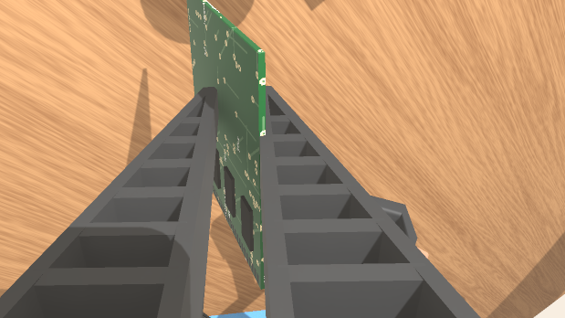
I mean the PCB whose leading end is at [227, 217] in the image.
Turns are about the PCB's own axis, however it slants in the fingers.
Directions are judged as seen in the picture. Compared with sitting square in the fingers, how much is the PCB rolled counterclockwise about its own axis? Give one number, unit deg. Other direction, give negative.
21.1
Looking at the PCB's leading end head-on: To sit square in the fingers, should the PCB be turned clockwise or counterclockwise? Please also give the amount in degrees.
counterclockwise, 21.1 degrees
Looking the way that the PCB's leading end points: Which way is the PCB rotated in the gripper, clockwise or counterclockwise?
counterclockwise
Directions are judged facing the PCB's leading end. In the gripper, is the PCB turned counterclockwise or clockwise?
clockwise
